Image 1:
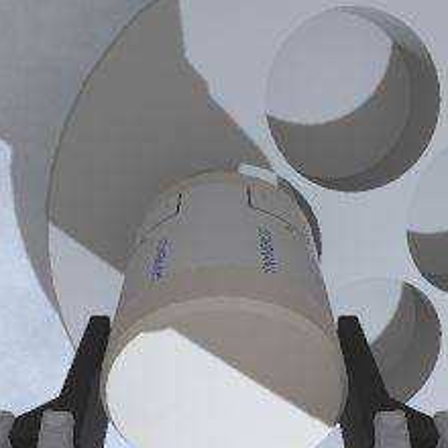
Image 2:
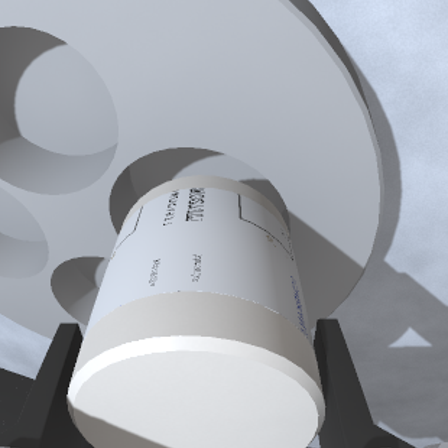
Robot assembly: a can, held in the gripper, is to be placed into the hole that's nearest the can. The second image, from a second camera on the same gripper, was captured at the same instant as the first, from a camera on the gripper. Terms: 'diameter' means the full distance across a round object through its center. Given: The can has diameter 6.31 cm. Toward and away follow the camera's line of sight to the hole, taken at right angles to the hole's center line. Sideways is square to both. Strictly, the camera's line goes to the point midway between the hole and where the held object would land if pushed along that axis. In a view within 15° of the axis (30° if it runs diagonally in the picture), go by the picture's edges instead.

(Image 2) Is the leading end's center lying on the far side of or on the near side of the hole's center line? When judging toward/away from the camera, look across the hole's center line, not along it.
Far side

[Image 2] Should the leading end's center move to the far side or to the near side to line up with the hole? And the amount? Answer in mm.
Near side, 4 mm

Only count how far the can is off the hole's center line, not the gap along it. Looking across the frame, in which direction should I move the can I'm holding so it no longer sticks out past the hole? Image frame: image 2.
To the left.

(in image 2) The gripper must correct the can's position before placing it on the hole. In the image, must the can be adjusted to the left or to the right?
To the left

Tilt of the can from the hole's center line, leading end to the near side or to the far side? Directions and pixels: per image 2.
Far side

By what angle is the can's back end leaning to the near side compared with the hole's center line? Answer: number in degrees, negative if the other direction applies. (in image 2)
13.8

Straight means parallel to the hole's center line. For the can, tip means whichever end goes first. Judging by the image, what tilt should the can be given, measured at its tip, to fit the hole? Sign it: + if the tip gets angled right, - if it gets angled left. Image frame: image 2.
5.0°
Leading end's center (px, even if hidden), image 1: (223, 252)
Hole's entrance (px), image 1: (231, 256)
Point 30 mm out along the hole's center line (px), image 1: (246, 285)
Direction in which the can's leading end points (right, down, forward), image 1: [0.00, -0.46, 0.89]
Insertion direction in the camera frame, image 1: [-0.14, -0.26, 0.95]
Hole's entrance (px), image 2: (197, 225)
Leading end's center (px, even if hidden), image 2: (204, 251)
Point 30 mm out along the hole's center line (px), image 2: (181, 287)
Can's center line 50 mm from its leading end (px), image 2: (198, 353)
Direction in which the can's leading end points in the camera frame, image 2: [-0.01, -0.61, 0.79]
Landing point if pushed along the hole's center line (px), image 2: (208, 234)
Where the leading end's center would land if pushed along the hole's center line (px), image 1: (220, 244)
